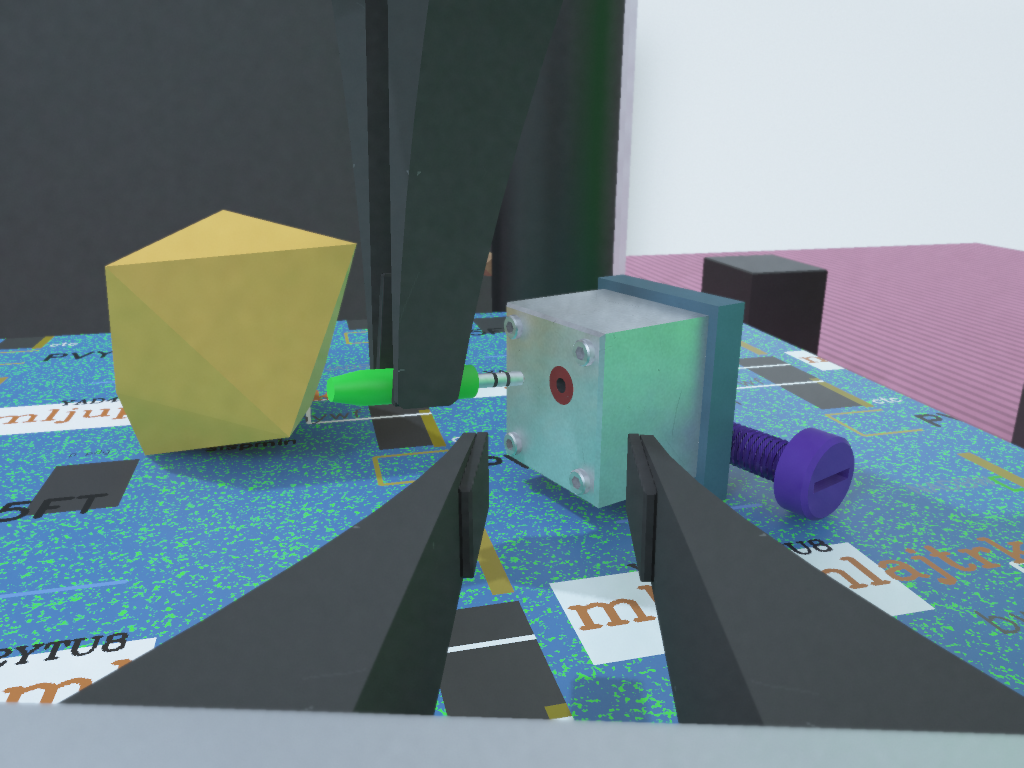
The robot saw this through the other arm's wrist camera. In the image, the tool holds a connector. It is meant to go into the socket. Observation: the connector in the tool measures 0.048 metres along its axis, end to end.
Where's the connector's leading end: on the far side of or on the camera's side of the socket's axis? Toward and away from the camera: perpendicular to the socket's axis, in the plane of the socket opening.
Far side
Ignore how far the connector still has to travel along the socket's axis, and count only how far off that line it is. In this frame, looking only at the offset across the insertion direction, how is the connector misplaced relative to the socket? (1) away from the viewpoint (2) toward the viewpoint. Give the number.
1
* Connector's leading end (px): [521, 378]
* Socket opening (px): [561, 385]
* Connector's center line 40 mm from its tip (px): [366, 387]
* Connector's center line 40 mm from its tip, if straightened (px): [370, 408]
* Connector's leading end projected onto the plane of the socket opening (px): [554, 371]
